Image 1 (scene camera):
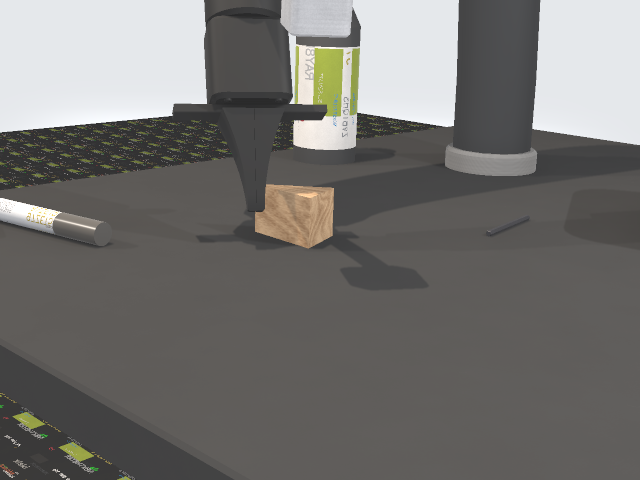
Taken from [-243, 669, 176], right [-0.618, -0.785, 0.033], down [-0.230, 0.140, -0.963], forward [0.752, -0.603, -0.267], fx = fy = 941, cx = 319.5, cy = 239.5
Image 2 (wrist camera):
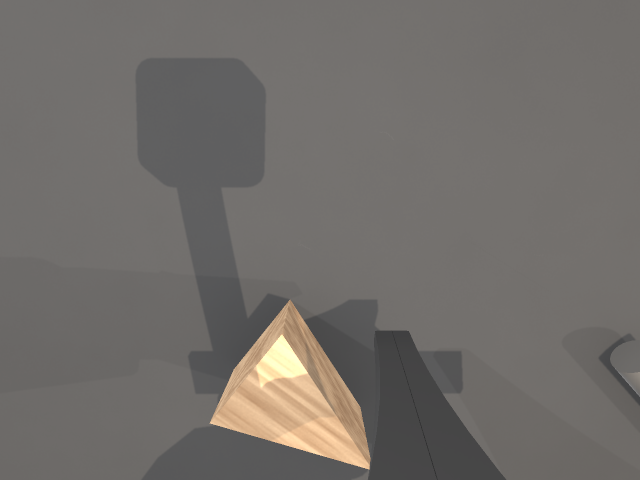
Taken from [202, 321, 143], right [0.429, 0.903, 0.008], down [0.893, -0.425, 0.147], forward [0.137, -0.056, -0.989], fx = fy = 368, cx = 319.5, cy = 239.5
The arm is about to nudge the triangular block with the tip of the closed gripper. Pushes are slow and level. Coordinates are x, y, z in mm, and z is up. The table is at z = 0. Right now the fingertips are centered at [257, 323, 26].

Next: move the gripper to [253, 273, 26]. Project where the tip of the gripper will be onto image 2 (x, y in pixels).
[252, 383]

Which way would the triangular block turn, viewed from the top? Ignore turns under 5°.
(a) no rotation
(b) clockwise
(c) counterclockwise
c

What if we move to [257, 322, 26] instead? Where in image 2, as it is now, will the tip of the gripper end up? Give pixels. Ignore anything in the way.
[390, 333]
